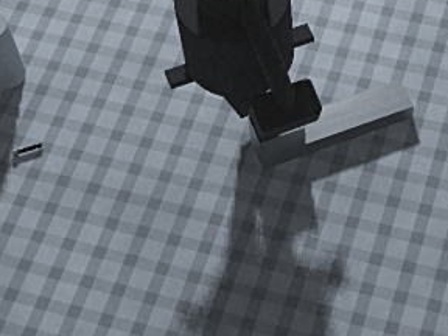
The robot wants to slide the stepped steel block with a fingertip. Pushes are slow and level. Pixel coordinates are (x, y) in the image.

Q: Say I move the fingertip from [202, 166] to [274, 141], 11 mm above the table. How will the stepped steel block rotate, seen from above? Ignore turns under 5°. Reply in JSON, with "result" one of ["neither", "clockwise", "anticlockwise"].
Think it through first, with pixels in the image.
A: In the image, it goes mostly right.
The center of mass is at [315, 125].
The push's line passes through the center of mass.
Pushing right, through the center of mass, slides it with almost no turn.
Answer: {"result": "neither"}
